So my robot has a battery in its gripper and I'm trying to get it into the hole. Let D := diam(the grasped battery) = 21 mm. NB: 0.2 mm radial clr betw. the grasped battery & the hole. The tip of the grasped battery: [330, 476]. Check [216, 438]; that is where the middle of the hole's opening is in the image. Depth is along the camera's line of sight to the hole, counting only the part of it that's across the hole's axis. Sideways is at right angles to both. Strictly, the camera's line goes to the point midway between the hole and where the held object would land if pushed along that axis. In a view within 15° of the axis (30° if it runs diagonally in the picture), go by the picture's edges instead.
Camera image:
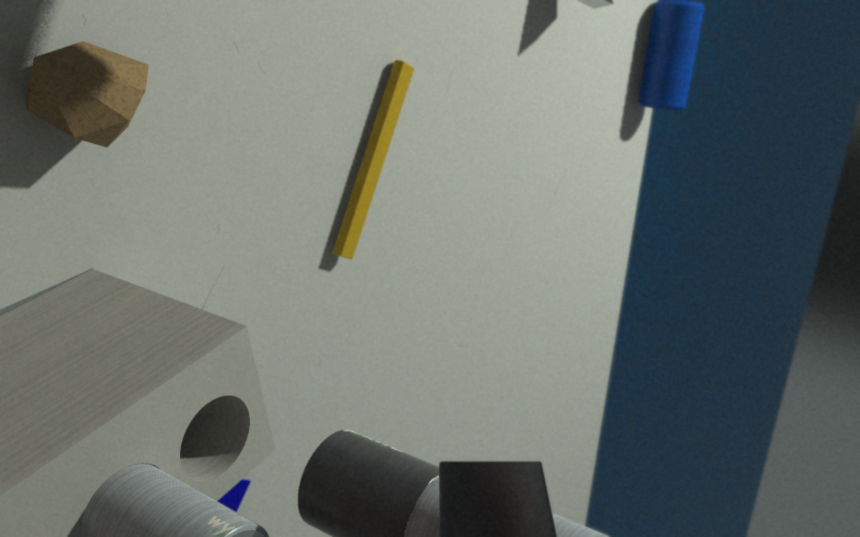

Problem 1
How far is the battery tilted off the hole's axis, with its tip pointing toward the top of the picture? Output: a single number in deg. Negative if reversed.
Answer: -1
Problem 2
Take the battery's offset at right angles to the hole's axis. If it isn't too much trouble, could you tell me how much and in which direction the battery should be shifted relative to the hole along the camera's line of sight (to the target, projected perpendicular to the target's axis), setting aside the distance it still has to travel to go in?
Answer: 3.4 mm away from the camera
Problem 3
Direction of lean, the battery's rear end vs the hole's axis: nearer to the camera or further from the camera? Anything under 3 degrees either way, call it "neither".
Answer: neither
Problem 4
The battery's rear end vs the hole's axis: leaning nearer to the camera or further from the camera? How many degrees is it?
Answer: 1 degree nearer
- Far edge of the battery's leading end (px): [353, 488]
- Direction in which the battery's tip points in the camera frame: [-0.83, -0.20, 0.52]
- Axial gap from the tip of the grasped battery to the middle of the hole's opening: 36.1 mm
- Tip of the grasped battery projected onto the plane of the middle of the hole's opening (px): [215, 421]
